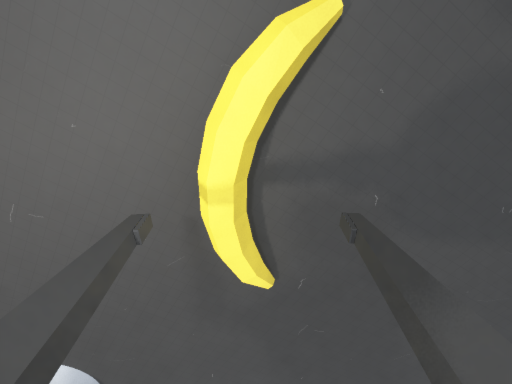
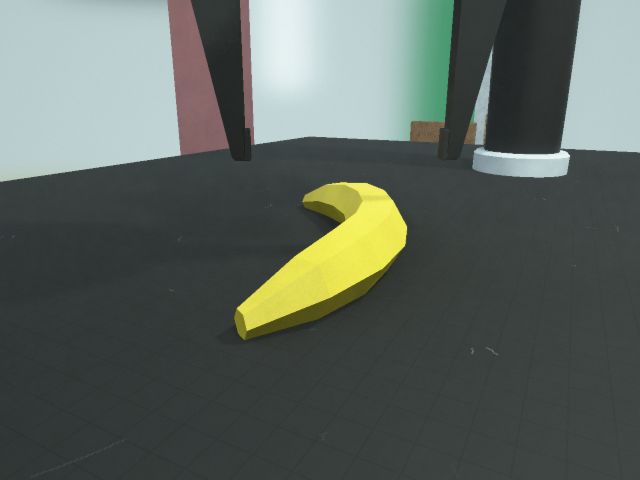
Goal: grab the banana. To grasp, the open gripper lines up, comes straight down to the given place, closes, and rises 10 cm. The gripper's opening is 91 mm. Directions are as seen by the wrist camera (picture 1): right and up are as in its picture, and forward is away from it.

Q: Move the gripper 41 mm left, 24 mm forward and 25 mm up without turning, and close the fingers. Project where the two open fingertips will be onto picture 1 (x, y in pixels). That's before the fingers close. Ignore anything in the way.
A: [99, 171] and [256, 171]

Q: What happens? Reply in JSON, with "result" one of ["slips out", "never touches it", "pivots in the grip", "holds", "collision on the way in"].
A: {"result": "holds"}

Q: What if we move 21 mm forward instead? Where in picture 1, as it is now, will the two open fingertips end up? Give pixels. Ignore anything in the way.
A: [167, 215] and [327, 214]

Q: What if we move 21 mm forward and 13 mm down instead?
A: [167, 238] and [327, 237]
